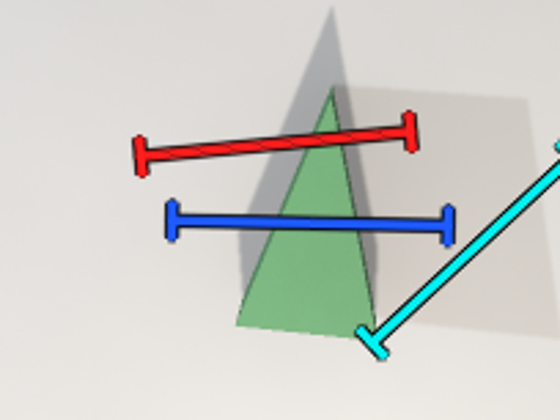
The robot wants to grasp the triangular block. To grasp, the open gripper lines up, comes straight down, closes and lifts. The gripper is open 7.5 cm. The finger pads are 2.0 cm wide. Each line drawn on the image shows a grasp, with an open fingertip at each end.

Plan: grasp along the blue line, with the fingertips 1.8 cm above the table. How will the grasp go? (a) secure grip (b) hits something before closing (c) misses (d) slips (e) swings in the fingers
a
